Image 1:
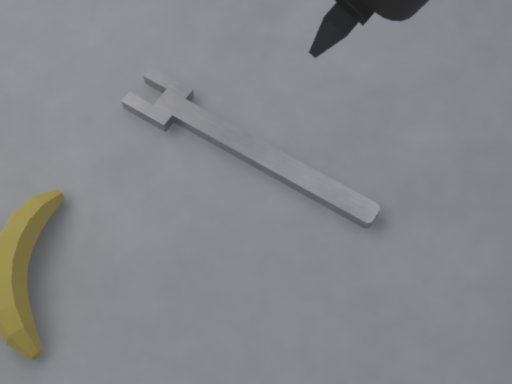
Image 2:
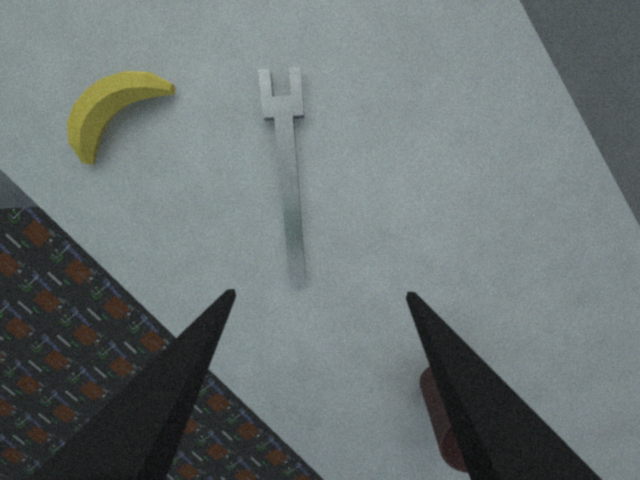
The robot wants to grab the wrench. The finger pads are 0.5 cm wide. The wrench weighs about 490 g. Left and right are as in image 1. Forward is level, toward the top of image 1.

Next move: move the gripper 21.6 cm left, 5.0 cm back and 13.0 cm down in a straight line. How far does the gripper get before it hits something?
All the way
